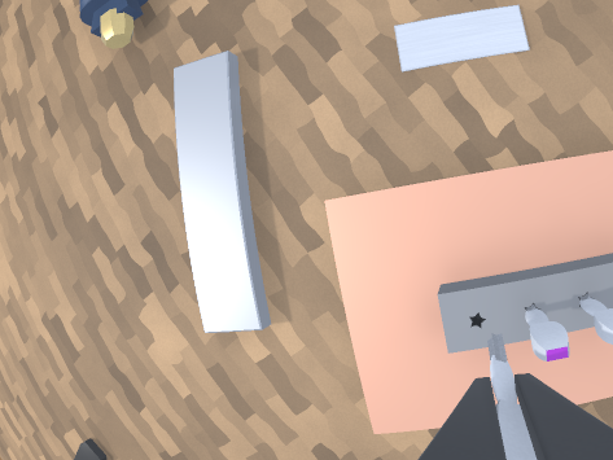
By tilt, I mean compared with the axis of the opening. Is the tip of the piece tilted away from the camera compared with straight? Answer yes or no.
no

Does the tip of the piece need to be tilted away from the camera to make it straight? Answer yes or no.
yes

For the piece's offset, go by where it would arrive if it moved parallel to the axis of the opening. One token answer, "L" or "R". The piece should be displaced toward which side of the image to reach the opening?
L
